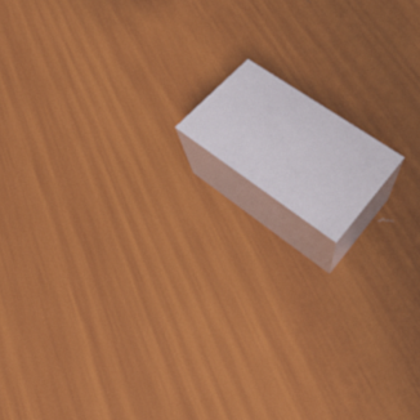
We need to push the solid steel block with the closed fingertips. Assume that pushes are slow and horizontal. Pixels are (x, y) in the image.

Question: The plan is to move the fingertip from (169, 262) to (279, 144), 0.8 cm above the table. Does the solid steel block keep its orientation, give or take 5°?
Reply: No
